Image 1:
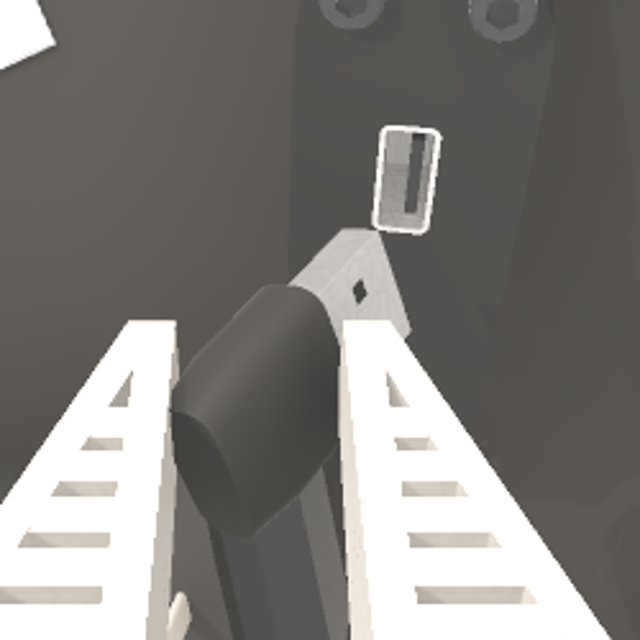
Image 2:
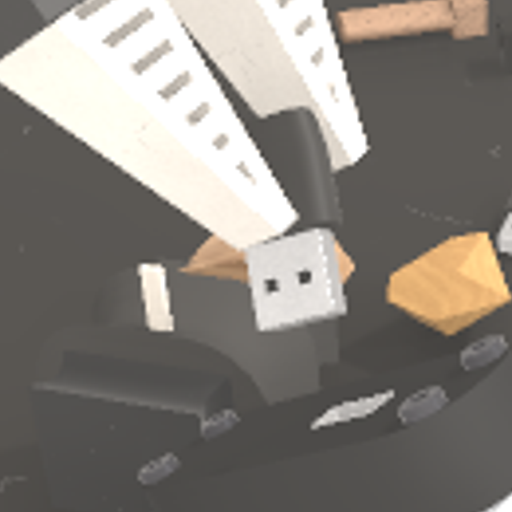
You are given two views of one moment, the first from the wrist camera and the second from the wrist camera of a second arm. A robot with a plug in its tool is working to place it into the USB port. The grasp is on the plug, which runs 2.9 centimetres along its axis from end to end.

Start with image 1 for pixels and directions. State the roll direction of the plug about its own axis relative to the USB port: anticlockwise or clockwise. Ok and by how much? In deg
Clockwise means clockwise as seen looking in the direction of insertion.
24° anticlockwise
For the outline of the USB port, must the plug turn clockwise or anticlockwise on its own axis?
clockwise
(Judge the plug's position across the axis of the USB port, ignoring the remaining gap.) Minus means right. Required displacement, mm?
-1.6 mm
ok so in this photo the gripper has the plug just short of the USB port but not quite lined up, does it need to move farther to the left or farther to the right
farther to the right
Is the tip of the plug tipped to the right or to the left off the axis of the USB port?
right
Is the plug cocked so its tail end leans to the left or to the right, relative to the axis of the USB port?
left
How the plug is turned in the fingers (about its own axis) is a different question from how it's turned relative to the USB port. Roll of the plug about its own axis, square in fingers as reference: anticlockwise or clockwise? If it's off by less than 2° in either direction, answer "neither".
anticlockwise
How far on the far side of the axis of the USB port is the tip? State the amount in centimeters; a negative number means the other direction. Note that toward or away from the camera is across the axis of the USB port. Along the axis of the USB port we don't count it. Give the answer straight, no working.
0.22
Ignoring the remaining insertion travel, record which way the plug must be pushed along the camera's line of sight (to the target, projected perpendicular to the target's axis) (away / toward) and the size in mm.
Toward, 2.2 mm
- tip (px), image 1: [377, 280]
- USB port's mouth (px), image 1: [405, 181]
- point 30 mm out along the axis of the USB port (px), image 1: [382, 386]
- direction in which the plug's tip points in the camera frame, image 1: [0.55, -0.59, 0.58]
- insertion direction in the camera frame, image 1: [0.16, -0.70, 0.70]
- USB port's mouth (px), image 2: [351, 410]
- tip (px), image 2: [302, 322]
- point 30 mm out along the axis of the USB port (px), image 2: [248, 219]
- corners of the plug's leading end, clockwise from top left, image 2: [257, 331], [333, 312], [347, 313], [273, 332]
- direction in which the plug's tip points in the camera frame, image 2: [0.18, 0.96, -0.20]
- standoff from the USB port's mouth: 1.36 cm
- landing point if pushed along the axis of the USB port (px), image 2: [348, 406]
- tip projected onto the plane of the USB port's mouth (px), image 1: [388, 196]
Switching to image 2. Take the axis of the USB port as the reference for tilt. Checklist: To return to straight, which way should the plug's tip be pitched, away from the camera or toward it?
The tip should be pitched 17° away from the camera.
